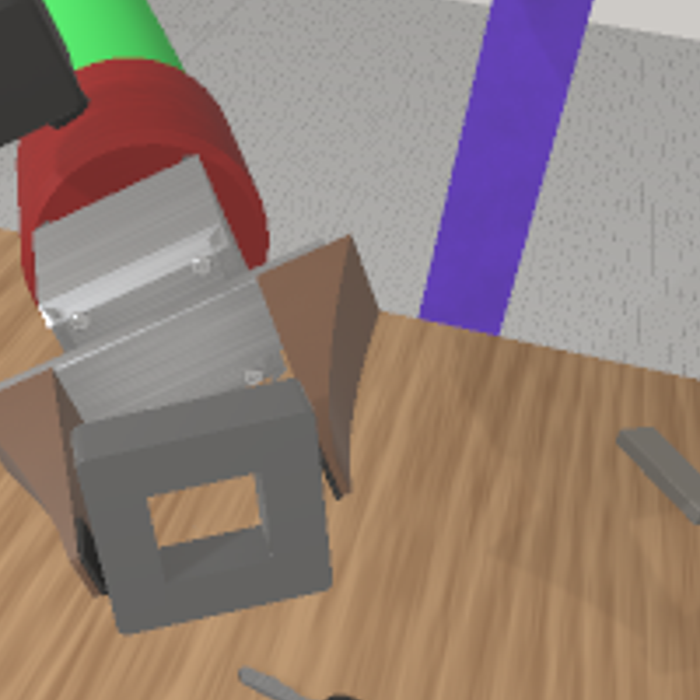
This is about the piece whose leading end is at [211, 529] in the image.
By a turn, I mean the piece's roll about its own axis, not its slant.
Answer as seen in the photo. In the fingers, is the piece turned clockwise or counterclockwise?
Clockwise
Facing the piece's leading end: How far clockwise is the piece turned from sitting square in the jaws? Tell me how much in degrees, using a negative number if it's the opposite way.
14.3
